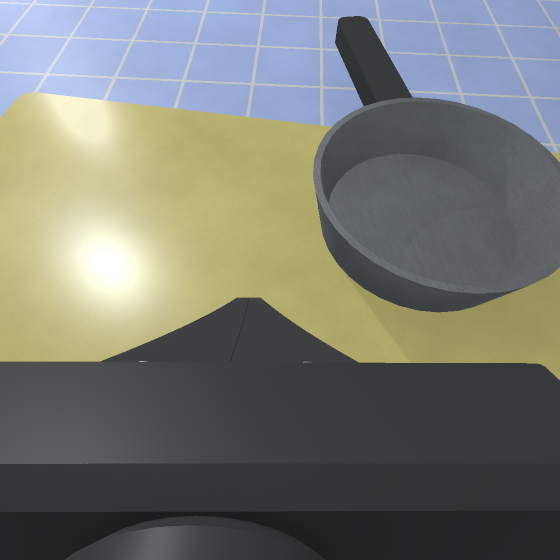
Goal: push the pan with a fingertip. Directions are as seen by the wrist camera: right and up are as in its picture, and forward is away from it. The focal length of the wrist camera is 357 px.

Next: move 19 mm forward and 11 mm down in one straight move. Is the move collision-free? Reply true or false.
true
